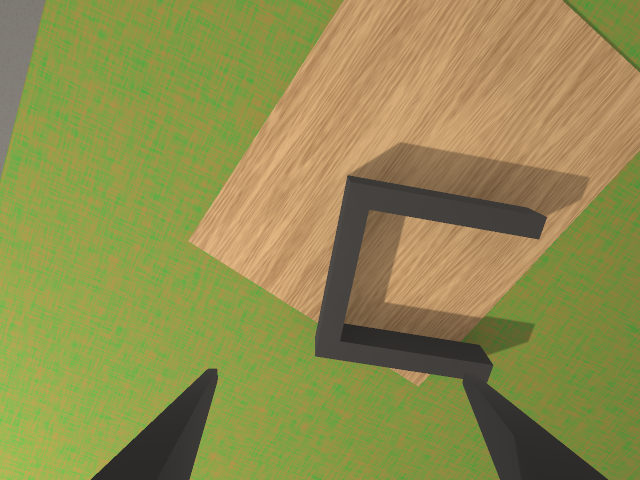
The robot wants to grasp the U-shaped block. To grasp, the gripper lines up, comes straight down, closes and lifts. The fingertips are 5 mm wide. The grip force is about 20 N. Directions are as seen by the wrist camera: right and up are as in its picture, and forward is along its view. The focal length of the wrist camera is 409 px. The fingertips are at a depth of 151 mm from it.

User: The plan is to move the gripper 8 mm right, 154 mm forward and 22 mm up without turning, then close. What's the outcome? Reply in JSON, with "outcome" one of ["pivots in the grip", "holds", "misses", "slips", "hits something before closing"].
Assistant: {"outcome": "holds"}

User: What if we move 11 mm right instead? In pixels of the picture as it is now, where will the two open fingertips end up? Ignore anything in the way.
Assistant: (246, 373) and (492, 377)

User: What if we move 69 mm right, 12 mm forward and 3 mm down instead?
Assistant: (398, 370) and (624, 373)

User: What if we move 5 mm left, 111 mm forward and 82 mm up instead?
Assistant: (253, 189) and (395, 192)
